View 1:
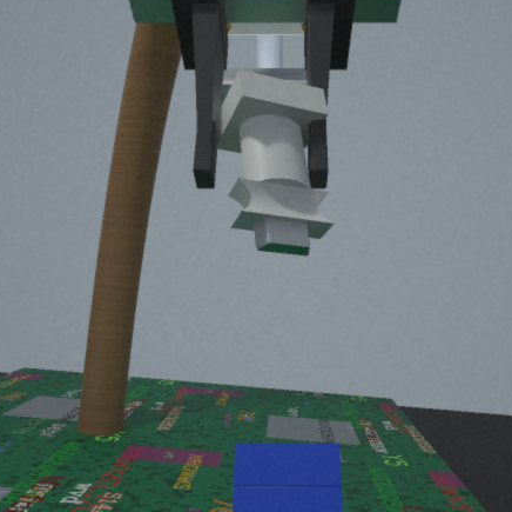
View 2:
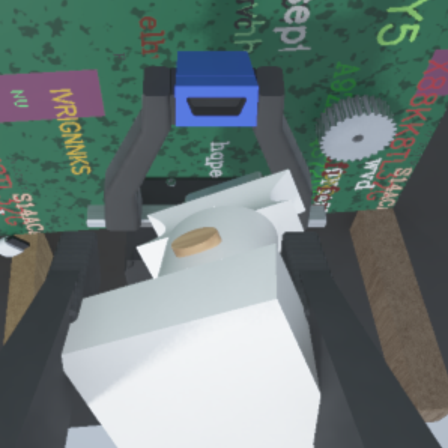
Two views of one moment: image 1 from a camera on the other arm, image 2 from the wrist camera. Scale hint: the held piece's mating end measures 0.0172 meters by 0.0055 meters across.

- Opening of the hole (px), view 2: (216, 106)

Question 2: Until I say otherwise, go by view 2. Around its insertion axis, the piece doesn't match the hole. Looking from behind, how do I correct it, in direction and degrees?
Clockwise by 23.8°
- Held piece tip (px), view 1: (286, 249)
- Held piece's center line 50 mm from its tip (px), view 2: (205, 371)
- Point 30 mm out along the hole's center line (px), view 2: (221, 149)
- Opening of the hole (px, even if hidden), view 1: (287, 448)
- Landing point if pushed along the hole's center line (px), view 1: (287, 449)

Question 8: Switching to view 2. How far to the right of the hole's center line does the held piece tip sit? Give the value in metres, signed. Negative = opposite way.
0.0002
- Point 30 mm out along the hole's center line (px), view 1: (286, 330)

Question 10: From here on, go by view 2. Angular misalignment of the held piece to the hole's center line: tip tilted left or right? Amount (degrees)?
Right, 6.6°

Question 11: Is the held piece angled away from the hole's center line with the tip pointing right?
Yes

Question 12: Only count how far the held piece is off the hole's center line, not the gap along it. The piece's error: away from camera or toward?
Toward the camera.
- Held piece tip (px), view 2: (227, 193)
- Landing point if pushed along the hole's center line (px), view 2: (216, 100)
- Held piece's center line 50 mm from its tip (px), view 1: (268, 118)
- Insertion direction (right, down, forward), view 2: [0.00, -0.48, 0.88]
